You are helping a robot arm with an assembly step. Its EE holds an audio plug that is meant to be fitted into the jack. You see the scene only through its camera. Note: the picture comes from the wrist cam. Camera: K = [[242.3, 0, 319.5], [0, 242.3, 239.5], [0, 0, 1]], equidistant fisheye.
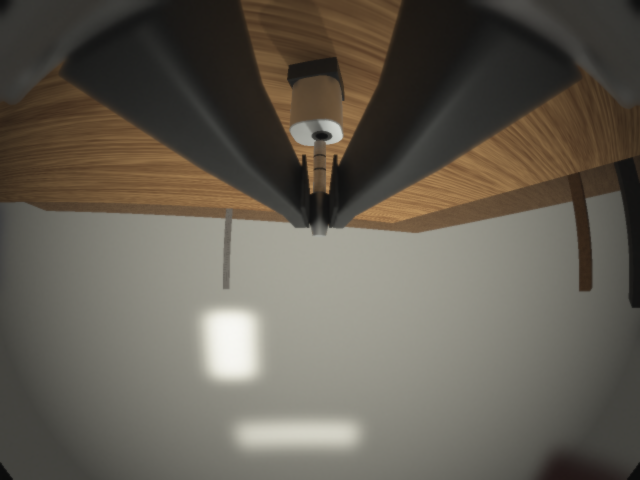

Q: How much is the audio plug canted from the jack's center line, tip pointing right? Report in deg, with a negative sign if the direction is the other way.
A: 0
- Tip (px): (319,141)
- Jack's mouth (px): (321,136)
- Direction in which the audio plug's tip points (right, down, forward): [0.01, -0.99, 0.12]
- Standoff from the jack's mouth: 4 mm
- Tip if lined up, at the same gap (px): (321,142)
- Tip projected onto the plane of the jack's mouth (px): (319,135)
